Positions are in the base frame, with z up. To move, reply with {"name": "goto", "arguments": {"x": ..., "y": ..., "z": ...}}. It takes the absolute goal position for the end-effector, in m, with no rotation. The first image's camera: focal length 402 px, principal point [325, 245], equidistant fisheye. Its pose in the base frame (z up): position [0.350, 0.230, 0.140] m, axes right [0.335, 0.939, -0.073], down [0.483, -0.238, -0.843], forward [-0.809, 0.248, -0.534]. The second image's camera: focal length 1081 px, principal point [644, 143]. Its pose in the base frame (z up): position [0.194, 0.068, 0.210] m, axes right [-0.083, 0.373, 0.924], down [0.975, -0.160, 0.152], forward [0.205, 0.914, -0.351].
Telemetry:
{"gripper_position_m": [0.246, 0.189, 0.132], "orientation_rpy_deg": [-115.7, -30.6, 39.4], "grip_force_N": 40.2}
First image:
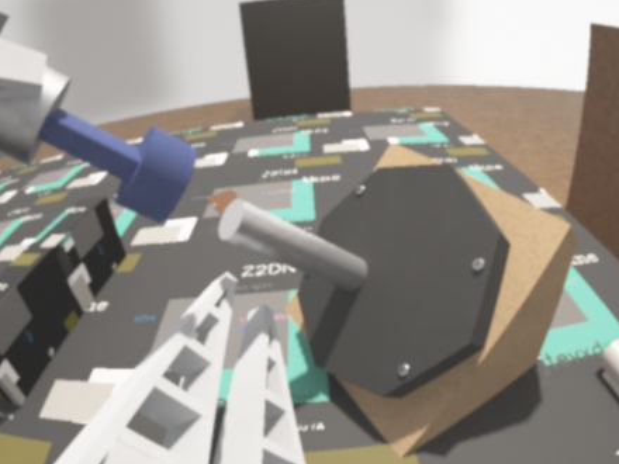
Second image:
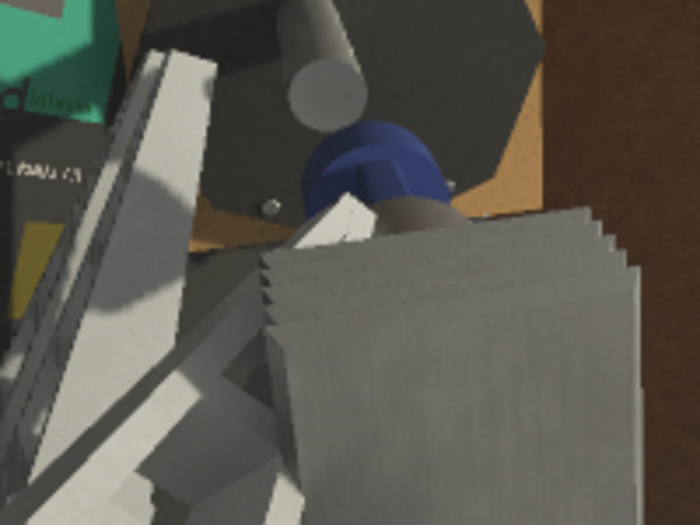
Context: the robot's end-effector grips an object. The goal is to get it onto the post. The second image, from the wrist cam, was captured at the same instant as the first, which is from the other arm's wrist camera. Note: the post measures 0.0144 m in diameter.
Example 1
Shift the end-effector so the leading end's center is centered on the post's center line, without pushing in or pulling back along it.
{"name": "goto", "arguments": {"x": 0.238, "y": 0.185, "z": 0.129}}
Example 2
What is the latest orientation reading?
[-115.7, -30.6, 39.4]
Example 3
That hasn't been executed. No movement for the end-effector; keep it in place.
{"name": "goto", "arguments": {"x": 0.246, "y": 0.189, "z": 0.132}}
